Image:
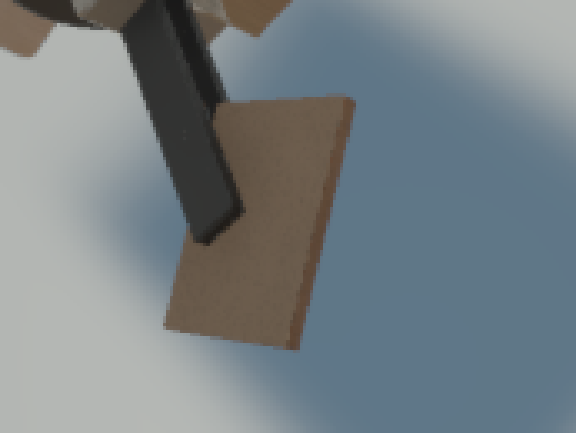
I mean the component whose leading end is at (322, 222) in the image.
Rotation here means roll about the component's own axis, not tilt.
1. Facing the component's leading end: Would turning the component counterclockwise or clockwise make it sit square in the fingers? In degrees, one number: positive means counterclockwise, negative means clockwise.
+5.2
